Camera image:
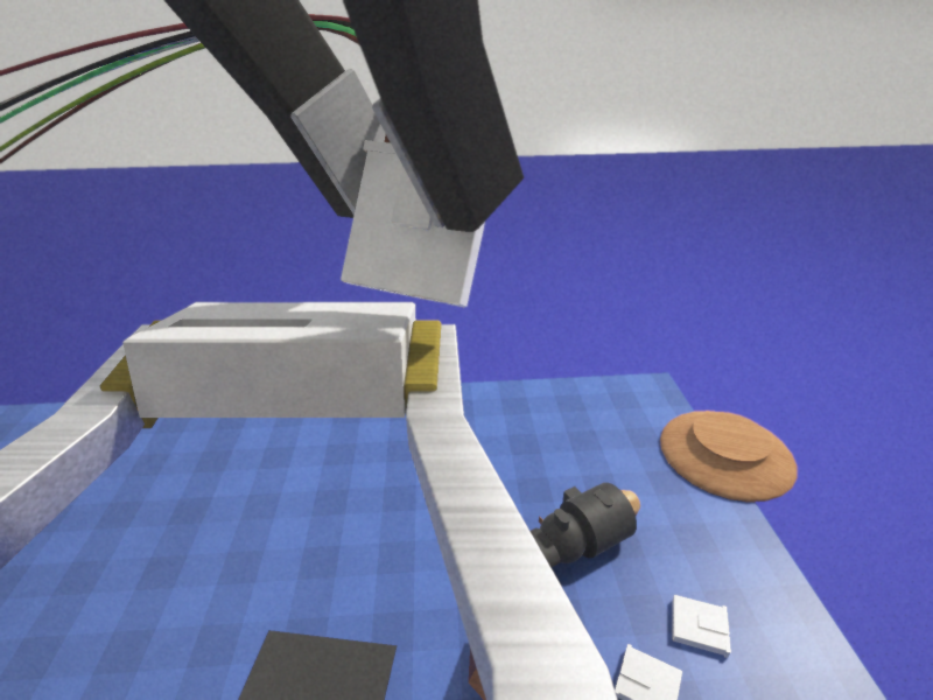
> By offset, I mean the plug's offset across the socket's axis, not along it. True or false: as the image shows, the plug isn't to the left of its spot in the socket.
True

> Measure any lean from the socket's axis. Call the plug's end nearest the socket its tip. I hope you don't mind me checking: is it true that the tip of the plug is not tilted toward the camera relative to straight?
No

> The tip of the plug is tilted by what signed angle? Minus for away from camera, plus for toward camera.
+13.8°

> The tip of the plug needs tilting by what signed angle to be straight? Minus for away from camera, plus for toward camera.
-13.8°

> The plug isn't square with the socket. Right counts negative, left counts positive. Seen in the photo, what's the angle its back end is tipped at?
-16.5°

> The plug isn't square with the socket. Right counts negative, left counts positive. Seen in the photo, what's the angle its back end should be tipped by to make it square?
16.5°

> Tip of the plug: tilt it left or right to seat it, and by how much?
Right by 16.5°
